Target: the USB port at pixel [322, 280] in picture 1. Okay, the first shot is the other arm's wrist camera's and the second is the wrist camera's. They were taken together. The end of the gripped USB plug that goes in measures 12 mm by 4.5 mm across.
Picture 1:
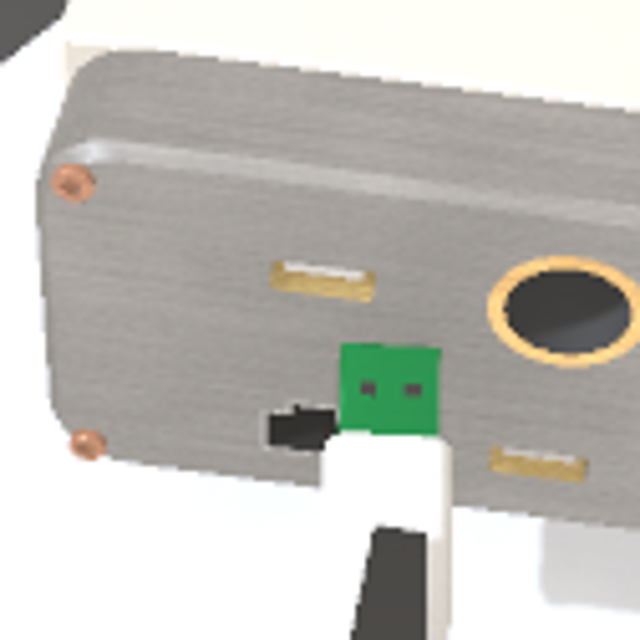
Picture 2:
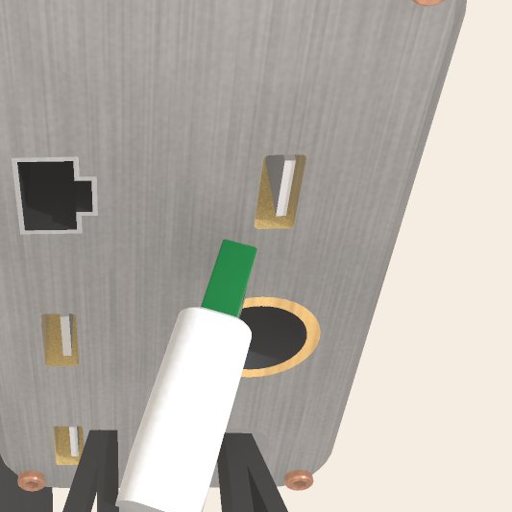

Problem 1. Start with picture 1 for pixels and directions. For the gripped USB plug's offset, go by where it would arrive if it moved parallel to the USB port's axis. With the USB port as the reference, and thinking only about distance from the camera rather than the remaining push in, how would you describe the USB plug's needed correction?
Closer to the camera

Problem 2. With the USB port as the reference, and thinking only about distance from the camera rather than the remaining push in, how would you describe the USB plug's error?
Further from the camera than the target
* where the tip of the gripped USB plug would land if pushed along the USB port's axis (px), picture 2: (231, 243)

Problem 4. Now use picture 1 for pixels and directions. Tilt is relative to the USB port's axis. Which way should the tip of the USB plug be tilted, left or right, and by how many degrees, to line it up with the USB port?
Right, 7 degrees

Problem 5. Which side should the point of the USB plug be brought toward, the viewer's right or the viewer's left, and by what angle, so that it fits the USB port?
The viewer's right, 7°
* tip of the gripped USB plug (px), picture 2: (234, 269)
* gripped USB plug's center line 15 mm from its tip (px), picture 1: (387, 471)
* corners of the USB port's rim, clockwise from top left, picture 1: (270, 259), (376, 272), (373, 302), (269, 288)
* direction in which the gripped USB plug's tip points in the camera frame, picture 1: [0.02, -0.88, 0.47]
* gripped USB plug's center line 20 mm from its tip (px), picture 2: (194, 396)
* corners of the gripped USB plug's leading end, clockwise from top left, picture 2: (223, 237), (258, 246), (245, 299), (213, 290)
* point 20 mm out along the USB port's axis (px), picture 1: (299, 410)
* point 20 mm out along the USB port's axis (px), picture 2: (303, 310)
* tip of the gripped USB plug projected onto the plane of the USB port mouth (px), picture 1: (394, 320)
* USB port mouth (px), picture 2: (279, 193)
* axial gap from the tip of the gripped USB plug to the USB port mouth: 4.9 mm

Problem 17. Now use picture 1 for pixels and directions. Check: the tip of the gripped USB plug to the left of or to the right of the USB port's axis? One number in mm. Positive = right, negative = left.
9.4

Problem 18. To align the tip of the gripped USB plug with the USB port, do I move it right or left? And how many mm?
9.4 mm left
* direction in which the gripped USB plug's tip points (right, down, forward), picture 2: [0.34, -0.75, 0.57]

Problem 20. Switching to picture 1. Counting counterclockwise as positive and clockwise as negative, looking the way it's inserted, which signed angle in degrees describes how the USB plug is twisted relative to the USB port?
-3°

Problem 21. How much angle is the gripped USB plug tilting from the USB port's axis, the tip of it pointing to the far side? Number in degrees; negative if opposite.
-19
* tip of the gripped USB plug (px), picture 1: (389, 350)
